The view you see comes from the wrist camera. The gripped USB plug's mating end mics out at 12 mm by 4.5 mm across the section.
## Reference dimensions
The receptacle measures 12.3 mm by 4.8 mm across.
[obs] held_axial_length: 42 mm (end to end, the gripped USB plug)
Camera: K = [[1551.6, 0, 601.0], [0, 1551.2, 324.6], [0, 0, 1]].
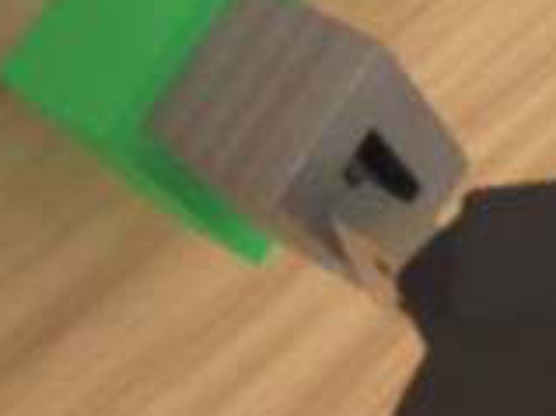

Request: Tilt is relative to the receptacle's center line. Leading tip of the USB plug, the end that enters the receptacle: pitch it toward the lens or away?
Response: Toward the lens
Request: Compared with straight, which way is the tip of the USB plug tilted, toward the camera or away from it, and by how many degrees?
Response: Away from the camera, 12°
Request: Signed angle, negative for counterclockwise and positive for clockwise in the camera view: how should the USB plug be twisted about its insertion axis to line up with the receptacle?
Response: -16°
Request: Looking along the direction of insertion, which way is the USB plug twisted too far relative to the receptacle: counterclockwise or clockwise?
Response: clockwise
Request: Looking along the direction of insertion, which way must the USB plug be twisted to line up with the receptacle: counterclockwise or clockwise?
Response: counterclockwise
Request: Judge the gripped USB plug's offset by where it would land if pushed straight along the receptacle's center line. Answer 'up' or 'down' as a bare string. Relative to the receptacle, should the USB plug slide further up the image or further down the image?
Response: up
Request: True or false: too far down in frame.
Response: True
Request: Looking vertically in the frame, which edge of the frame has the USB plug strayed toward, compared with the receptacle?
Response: The bottom edge
